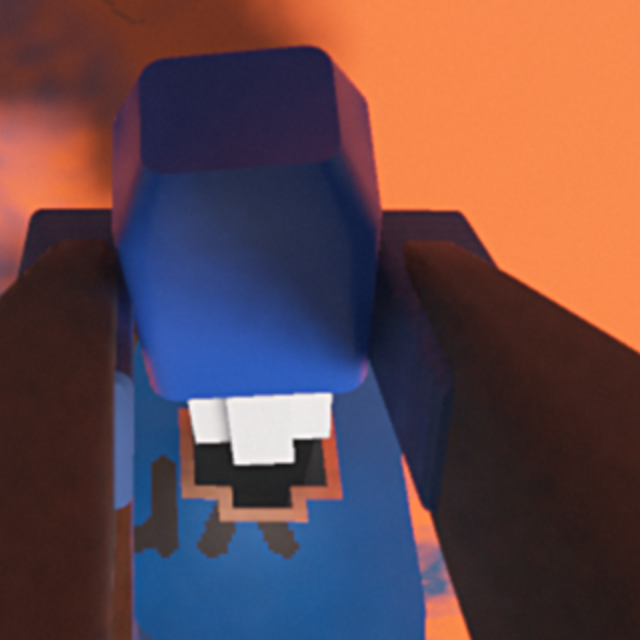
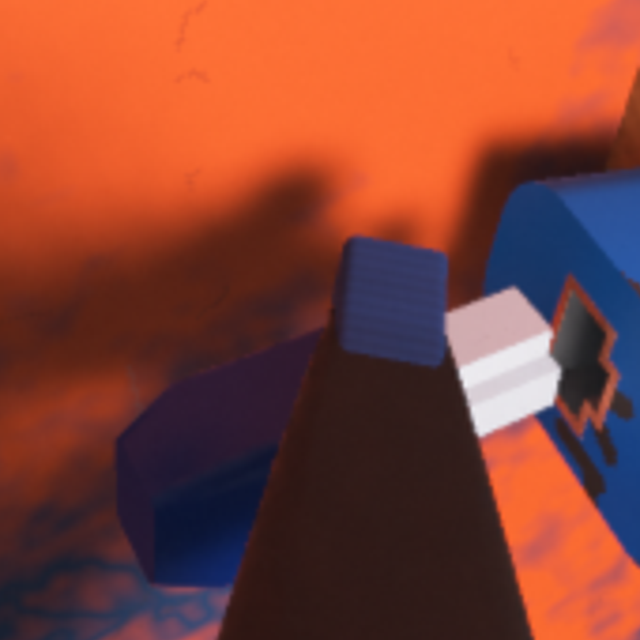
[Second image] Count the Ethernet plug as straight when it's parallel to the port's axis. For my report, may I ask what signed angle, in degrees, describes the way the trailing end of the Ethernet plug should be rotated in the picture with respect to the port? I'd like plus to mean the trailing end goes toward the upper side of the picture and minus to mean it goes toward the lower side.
+10°
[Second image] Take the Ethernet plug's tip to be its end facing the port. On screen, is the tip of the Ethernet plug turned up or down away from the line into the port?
up
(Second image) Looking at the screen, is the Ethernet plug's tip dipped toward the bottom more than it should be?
No
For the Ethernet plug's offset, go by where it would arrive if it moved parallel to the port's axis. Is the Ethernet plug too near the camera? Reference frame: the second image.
No
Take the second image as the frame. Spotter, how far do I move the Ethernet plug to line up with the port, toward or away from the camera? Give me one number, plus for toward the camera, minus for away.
+1.5 mm
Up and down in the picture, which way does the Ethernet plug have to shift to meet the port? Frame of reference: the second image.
Down
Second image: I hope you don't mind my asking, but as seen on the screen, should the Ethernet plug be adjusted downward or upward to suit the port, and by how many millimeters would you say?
Downward, 1.6 mm
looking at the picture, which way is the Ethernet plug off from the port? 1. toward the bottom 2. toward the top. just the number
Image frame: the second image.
2
